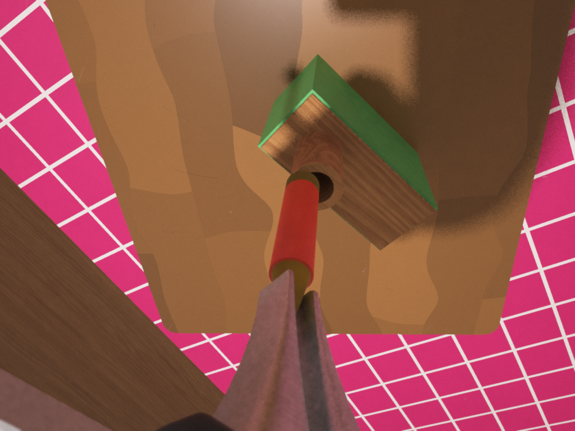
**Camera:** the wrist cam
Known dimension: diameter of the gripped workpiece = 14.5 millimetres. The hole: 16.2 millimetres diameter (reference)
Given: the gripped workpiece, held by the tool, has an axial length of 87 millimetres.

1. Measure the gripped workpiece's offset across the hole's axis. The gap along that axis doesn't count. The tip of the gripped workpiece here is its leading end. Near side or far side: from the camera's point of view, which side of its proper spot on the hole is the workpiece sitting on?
Near side
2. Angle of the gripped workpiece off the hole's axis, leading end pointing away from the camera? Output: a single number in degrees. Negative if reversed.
0
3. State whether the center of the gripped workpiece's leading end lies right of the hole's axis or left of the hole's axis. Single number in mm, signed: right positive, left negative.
-6
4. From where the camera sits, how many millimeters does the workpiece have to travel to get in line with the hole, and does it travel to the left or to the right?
6 mm, to the right
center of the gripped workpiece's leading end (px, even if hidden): [302, 184]
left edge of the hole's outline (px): [298, 186]
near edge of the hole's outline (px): [317, 172]
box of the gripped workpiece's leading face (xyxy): [288, 171, 317, 196]
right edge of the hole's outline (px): [333, 189]
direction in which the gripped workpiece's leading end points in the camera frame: [0.09, -0.54, 0.84]
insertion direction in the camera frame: [0.09, -0.54, 0.83]
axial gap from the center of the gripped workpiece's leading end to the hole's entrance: 5 mm
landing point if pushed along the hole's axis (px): [303, 179]
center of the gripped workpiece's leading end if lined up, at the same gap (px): [315, 193]
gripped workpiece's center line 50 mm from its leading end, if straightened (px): [293, 255]
